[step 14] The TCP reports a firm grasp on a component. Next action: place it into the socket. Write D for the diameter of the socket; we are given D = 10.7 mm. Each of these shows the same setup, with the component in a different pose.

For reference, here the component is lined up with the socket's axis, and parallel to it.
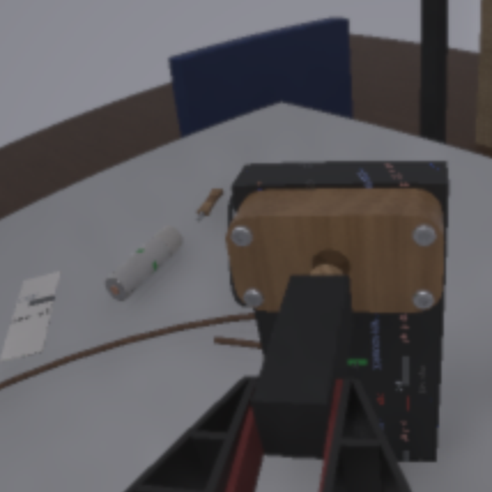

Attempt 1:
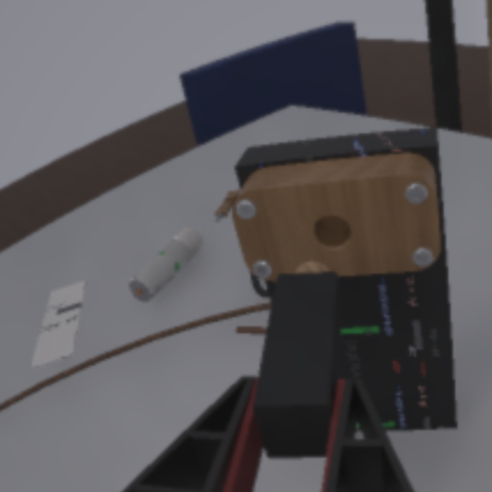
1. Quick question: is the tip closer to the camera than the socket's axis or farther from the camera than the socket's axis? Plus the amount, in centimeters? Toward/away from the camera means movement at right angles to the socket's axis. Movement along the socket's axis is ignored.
0.32 cm farther
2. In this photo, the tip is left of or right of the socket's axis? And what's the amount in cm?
0.20 cm left
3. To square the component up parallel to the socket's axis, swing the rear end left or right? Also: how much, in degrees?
5° left
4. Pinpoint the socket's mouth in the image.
[332, 232]
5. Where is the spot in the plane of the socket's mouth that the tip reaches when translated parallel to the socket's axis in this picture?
[323, 240]
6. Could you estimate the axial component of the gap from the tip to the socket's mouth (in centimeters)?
1.93

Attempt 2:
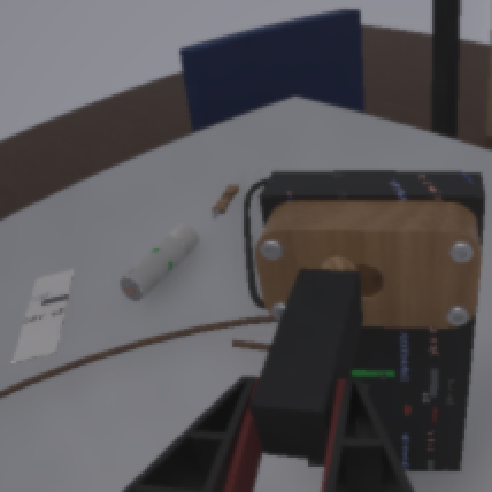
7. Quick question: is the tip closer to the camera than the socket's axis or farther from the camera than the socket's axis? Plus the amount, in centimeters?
0.29 cm closer
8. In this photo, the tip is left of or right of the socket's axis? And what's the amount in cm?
0.70 cm left
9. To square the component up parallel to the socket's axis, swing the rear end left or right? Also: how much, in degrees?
2° right
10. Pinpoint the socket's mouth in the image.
[363, 282]
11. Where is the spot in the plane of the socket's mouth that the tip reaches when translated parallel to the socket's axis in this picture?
[339, 269]
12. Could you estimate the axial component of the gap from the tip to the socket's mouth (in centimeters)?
0.11

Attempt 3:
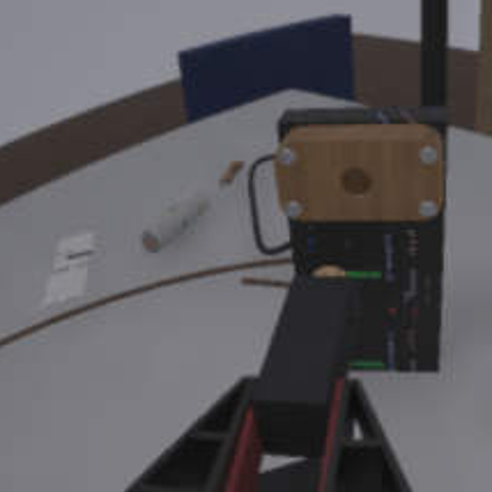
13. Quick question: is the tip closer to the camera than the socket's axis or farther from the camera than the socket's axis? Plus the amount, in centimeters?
0.13 cm farther
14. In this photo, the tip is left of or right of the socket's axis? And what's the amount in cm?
0.07 cm left
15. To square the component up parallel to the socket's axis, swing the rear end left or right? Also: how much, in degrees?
1° right
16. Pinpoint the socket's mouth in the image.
[355, 182]
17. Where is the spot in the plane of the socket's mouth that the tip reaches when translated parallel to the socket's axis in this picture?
[353, 185]
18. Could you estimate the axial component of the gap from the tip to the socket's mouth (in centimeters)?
6.11

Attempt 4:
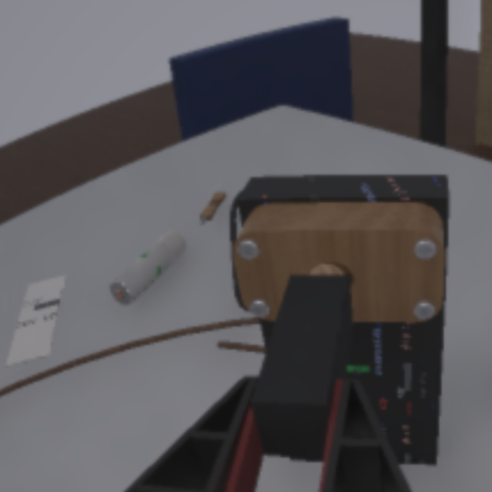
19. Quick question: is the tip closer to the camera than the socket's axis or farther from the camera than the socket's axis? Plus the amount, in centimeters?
0.59 cm closer
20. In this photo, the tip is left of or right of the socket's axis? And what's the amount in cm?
0.20 cm left
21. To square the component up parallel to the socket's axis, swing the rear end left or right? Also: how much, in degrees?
0°
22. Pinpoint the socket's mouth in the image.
[334, 279]
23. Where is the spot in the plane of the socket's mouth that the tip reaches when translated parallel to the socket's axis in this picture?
[331, 261]
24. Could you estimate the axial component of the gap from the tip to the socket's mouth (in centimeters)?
0.87

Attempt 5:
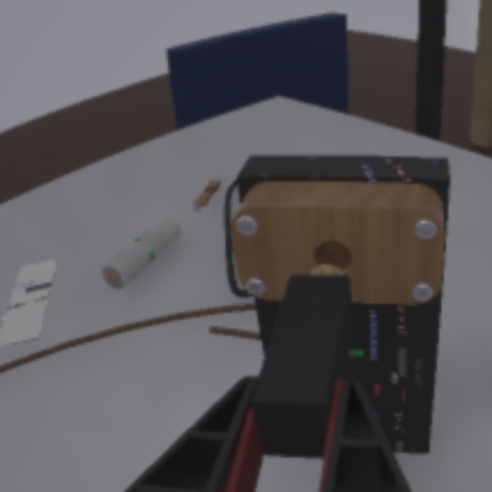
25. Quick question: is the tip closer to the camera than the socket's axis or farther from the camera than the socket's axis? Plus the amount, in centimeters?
0.01 cm closer
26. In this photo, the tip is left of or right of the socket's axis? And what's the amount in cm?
0.01 cm left
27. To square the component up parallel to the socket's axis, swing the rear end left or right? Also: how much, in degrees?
0°
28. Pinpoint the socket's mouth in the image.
[332, 258]
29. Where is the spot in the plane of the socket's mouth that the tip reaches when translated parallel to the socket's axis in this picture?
[332, 258]
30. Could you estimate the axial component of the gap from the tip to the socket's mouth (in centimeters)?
1.07

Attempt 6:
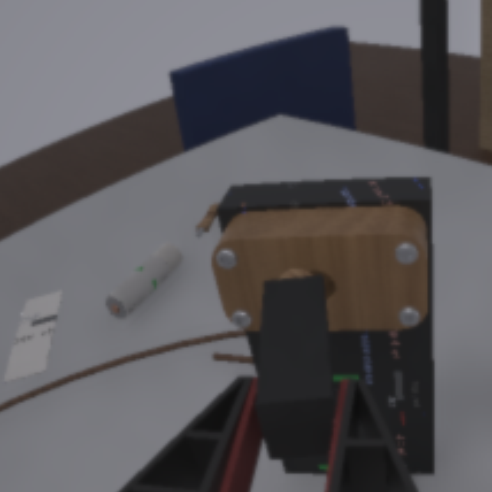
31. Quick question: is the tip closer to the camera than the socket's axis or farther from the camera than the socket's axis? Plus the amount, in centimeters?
0.23 cm closer
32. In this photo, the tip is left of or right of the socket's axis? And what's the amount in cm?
0.54 cm left
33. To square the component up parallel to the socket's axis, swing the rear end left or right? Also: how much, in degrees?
10° left
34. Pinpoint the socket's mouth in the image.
[315, 287]
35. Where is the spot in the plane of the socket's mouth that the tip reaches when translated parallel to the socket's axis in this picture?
[299, 275]
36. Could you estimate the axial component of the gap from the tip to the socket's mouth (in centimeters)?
0.38

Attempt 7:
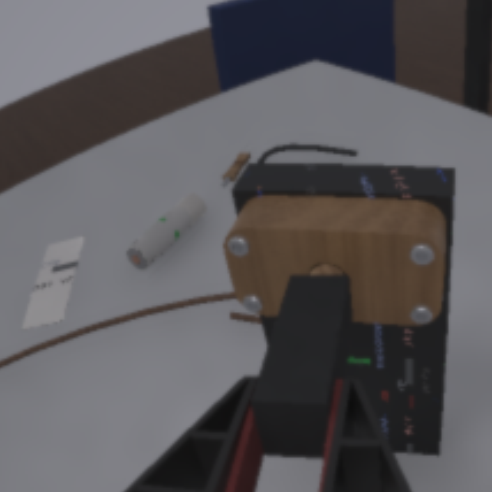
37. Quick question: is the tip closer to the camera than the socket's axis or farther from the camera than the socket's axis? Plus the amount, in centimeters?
0.17 cm closer
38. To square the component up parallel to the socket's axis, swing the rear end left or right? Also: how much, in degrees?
3° left
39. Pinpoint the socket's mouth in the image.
[328, 279]
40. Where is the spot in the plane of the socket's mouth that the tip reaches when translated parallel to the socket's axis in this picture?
[329, 275]
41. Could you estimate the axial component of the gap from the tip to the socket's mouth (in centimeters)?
0.21
